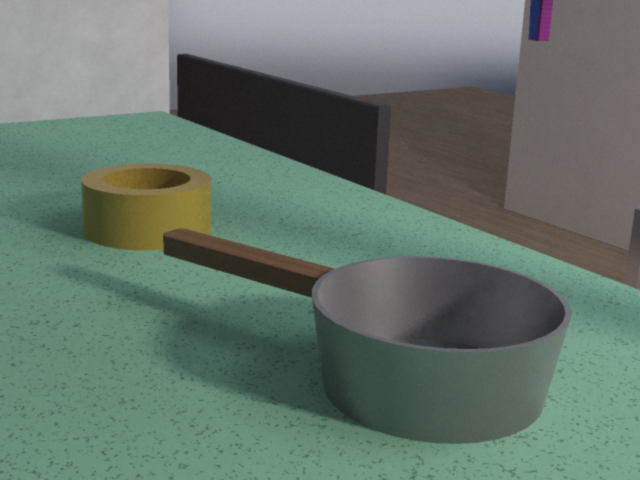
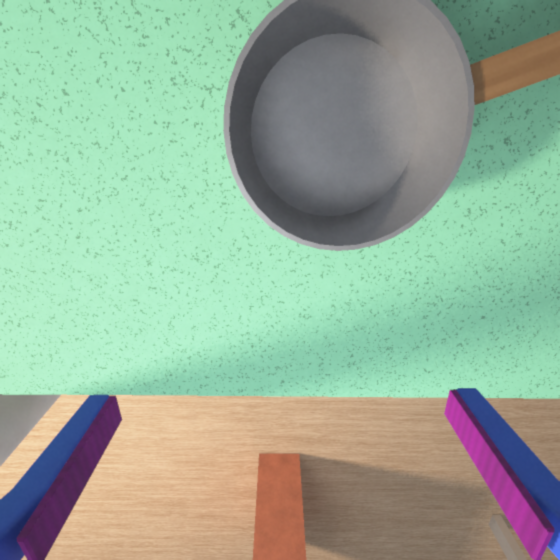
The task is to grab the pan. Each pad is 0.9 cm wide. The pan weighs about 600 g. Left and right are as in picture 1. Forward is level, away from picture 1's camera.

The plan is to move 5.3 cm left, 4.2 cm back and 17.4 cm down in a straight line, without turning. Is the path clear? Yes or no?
Yes
